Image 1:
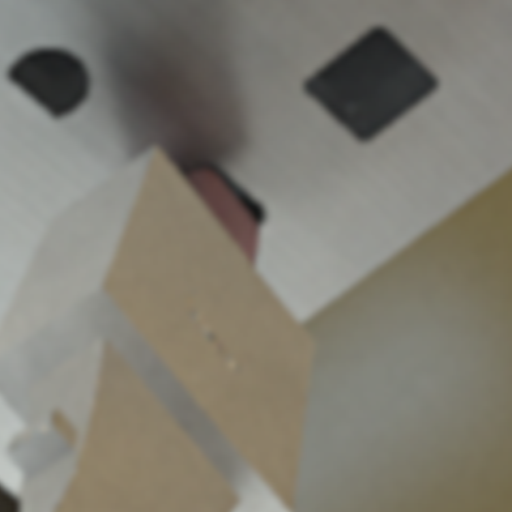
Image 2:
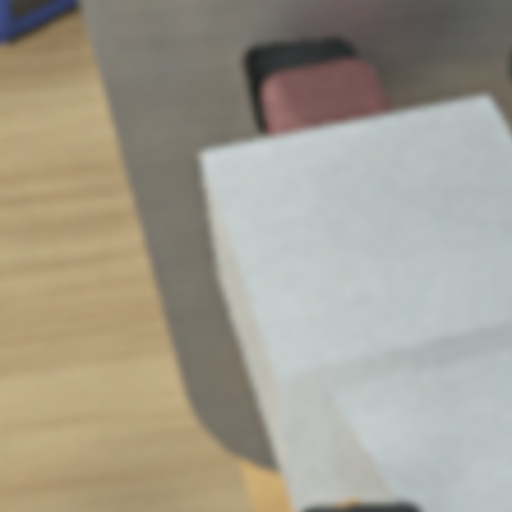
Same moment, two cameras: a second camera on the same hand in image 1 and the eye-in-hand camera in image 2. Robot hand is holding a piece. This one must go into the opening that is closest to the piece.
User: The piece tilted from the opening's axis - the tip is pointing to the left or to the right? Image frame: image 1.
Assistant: Right

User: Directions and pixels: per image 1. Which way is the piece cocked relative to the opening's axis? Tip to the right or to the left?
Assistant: Right

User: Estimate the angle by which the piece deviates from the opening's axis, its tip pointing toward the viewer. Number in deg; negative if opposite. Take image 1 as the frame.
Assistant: -14

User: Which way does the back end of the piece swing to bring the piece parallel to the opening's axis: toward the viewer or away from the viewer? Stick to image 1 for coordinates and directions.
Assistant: Away

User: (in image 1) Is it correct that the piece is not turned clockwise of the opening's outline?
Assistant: No

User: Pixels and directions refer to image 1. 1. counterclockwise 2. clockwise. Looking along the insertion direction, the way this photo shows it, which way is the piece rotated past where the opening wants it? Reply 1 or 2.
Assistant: 2

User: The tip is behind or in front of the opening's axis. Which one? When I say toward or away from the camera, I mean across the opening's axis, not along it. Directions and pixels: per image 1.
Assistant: In front

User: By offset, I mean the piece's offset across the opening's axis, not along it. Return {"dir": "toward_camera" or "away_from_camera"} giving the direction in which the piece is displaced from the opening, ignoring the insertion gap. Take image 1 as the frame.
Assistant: {"dir": "toward_camera"}
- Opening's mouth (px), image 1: (204, 216)
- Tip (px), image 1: (199, 225)
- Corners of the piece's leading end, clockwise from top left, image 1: (129, 214), (207, 160), (268, 236), (190, 288)
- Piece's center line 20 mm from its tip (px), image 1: (165, 339)
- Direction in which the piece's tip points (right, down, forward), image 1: [0.15, -0.37, 0.92]
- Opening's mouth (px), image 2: (305, 88)
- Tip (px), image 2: (321, 111)
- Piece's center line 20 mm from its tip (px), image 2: (390, 267)
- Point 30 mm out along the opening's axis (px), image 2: (258, 362)
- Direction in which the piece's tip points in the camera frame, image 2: [-0.37, -0.48, 0.79]
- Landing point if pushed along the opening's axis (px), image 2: (324, 90)
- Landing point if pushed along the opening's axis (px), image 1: (195, 205)

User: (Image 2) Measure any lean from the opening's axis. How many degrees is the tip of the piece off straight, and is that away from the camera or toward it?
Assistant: 6°, away from the camera

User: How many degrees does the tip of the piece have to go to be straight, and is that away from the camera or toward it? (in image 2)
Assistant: 6°, toward the camera
